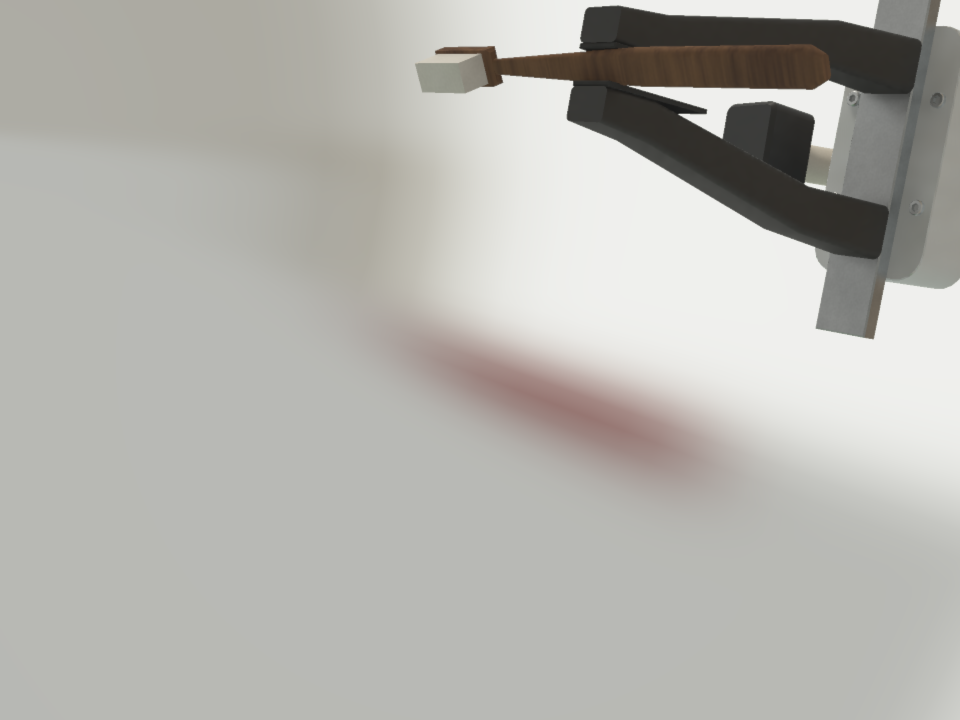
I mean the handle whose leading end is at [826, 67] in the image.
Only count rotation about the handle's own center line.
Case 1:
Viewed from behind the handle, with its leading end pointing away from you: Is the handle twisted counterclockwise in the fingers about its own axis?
No

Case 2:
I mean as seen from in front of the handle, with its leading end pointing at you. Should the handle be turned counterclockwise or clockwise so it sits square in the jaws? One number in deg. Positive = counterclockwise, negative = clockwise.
-30
